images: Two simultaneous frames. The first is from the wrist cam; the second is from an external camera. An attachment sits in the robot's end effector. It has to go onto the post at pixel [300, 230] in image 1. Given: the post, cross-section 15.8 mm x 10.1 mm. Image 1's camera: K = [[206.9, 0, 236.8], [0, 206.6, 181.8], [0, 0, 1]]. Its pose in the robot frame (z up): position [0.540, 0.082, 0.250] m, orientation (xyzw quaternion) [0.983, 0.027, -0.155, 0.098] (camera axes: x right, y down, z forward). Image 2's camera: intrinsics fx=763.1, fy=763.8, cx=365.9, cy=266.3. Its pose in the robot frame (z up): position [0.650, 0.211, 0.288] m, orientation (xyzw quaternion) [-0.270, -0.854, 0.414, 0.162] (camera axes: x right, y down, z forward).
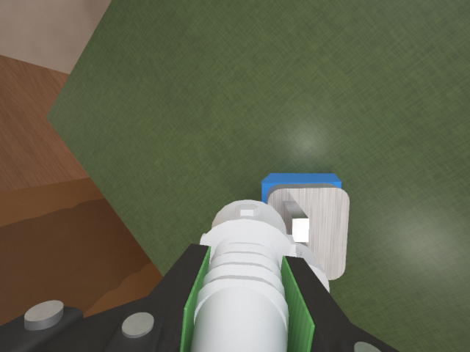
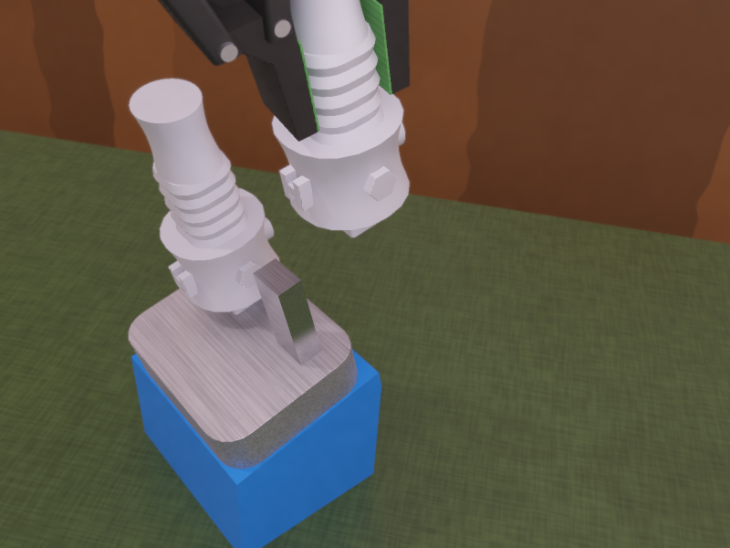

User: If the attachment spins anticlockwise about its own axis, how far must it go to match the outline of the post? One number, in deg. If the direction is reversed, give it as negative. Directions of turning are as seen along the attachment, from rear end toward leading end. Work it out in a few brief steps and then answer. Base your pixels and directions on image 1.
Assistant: Across its leading end, its midline runs from [233, 229] to [264, 230]
Matched to the post, that would run from [233, 230] to [264, 230]
So it's rolled about 2° clockwise
=> 2
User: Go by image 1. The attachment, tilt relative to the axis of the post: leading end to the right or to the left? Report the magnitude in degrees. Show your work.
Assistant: Leading end at [248, 230]
50 mm back along its center line: [243, 286]
If it were straight, that would be at [246, 289]
The difference has a component of 1.7 px to the left
At about 2.87 px/mm, that's 1.7 / 2.87 = 0.6 mm
Its rear end leans asin(0.6 / 50) = 1° that way, so its leading end points to the right
=> right, 1 degree
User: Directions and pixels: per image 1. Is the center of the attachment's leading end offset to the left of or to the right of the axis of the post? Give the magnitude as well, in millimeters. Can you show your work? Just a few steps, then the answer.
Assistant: Leading end at [248, 230], post at [300, 230]
Gap along the axis ≈ 13.3 mm
Pushed straight on, it lands at [249, 221]
Its miss has a component of 47.2 px to the left
Scale that way ≈ 1.57 px/mm
Offset = 47.2 / 1.57 = 30.1 mm
=> left, 30.1 mm
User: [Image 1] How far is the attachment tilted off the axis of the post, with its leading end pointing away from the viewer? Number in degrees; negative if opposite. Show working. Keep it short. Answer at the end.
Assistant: Leading end at [248, 230]
50 mm back along its center line: [243, 286]
If it were straight, that would be at [246, 289]
The difference has a component of 3.6 px toward the viewer
At about 2.64 px/mm, that's 3.6 / 2.64 = 1.4 mm
Its rear end leans asin(1.4 / 50) = 2° that way, so its leading end points away from the viewer
=> 2
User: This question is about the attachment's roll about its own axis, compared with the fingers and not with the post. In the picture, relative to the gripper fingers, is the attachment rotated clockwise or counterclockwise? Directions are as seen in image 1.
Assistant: It's rotated counterclockwise.
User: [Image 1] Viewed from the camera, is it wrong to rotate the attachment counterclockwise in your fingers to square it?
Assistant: Yes
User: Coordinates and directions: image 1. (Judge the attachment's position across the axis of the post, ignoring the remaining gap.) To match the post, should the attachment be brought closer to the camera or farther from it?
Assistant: Farther
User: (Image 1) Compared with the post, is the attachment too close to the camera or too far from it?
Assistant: Too close
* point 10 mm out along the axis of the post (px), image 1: [304, 237]
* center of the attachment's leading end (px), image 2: [352, 209]
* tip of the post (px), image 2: [276, 276]
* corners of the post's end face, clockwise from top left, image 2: [252, 273], [275, 258], [301, 280], [278, 296]
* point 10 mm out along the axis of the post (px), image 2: [270, 257]
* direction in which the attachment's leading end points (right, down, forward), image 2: [0.10, 0.68, 0.72]
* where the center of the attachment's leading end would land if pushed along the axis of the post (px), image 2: [357, 236]
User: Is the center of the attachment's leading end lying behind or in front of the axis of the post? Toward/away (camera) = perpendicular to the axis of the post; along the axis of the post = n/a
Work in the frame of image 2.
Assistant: behind
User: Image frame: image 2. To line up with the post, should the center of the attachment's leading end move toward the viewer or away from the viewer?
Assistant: toward
